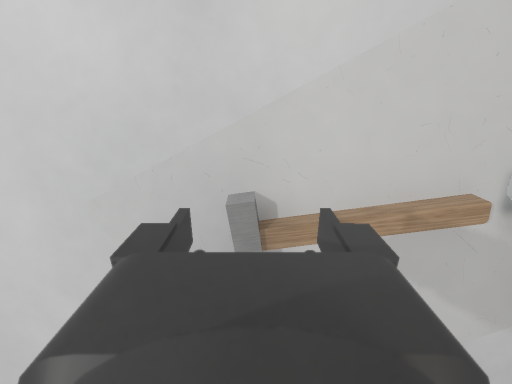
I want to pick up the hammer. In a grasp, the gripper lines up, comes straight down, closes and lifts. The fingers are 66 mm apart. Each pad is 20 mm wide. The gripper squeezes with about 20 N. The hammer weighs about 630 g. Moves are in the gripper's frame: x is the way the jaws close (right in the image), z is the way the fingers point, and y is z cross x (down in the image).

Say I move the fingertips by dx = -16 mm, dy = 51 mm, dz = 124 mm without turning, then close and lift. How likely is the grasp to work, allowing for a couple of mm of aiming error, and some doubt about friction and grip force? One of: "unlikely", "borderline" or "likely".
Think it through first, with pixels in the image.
Open fingertips: (209, 211) and (271, 211)
Their height above the table: 9 mm
Way in: clear.
The fingers overlap it by 20 mm from their tips.
Width at the pads: 32 mm
Once gripped, the pads press on it head-on.
Weight: about 630 g
Center of mass: (262, 233), 31 mm horizontally from the middle of where it's gripped
The pads can hold that.
Answer: likely

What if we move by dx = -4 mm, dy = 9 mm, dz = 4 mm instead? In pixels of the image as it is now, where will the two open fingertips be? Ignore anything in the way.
(187, 235) and (306, 235)

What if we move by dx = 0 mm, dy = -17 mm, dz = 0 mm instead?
(189, 193) and (321, 193)

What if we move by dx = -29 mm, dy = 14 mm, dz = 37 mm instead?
(164, 217) and (261, 217)

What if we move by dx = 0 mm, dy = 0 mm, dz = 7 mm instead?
(195, 218) and (314, 218)
